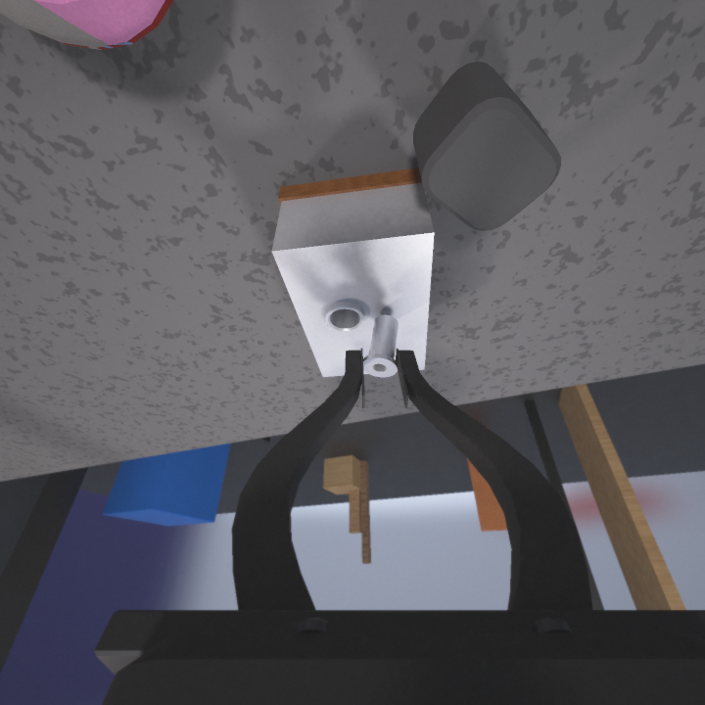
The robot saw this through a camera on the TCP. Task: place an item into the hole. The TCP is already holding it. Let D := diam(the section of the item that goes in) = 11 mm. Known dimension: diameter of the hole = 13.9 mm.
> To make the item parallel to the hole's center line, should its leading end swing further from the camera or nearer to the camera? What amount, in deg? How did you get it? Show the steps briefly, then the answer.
Leading end at (386, 323)
20 mm back along its center line: (380, 359)
If it were straight, that would be at (389, 359)
The difference has a component of 0.3 px nearer to the camera
At about 1.3 px/mm, that's 0.3 / 1.3 = 0.2 mm
Its tail end leans asin(0.2 / 20) = 1° that way, so its leading end points further from the camera
=> Nearer, 1 degree
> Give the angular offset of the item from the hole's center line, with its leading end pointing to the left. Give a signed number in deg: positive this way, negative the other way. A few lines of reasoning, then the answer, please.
Leading end at (386, 323)
20 mm back along its center line: (380, 359)
If it were straight, that would be at (389, 359)
The difference has a component of 8.3 px to the left
At about 2.37 px/mm, that's 8.3 / 2.37 = 3.5 mm
Its tail end leans asin(3.5 / 20) = 10° that way, so its leading end points to the right
=> -10
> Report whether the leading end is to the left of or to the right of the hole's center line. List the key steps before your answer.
Leading end at (386, 323), hole at (344, 320)
Gap along the axis ≈ 1.1 mm
Pushed straight in, it lands at (386, 321)
Its miss has a component of 41.3 px to the right
Scale that way ≈ 2.19 px/mm
Offset = 41.3 / 2.19 = 18.9 mm
=> Right
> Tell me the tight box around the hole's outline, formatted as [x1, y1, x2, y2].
[329, 310, 360, 329]
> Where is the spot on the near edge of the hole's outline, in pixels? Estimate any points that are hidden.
(343, 310)
